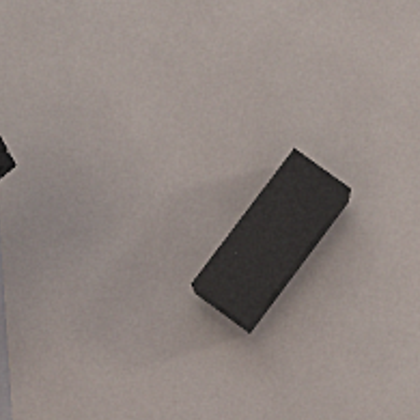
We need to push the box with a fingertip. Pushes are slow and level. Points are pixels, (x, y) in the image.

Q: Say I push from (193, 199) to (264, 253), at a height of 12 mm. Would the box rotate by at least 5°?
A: Yes
